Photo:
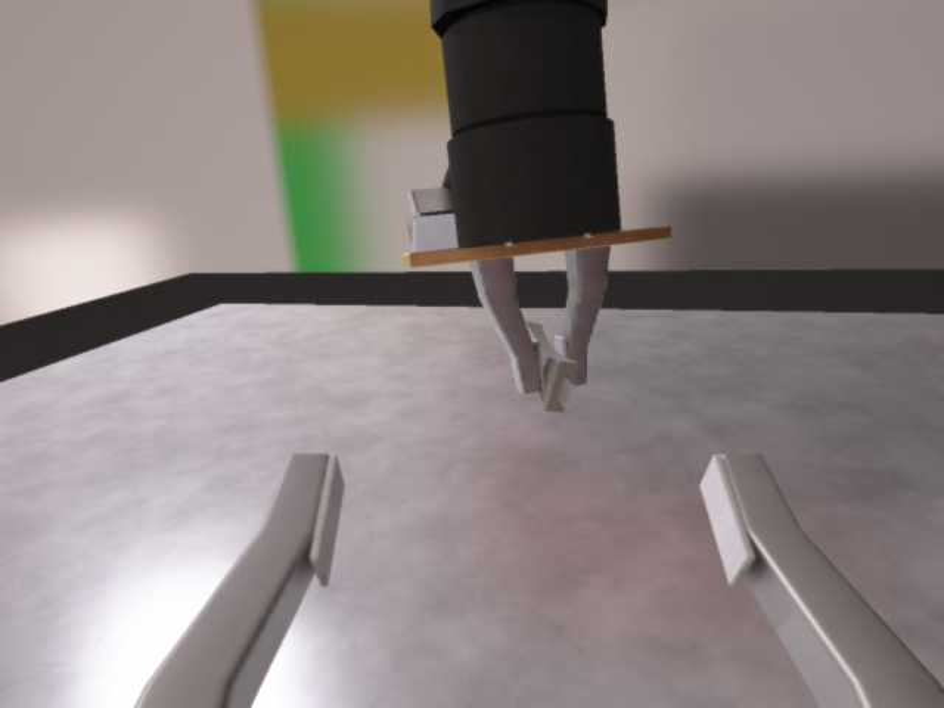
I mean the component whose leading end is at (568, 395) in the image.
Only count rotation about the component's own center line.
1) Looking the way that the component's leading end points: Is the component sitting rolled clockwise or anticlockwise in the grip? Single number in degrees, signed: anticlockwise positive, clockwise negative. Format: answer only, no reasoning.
15
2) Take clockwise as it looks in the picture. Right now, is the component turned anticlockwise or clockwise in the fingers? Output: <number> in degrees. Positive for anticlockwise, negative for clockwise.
-15
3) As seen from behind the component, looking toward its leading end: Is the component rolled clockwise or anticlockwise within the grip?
anticlockwise
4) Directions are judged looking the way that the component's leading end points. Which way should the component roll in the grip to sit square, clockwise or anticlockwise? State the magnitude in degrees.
15° clockwise
